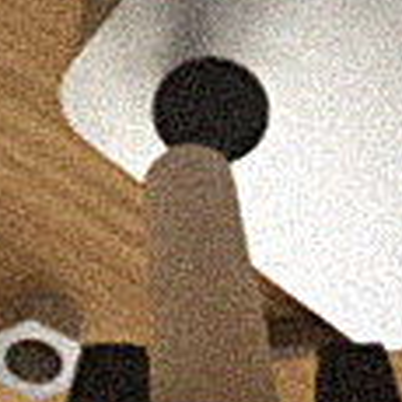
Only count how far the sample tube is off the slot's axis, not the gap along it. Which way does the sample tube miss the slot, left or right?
left
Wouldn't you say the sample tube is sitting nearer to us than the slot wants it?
No
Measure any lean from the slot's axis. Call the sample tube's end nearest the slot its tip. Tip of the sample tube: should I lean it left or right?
Right.
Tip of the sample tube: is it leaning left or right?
Left.
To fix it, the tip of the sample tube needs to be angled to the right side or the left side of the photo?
It needs to be angled to the right side.
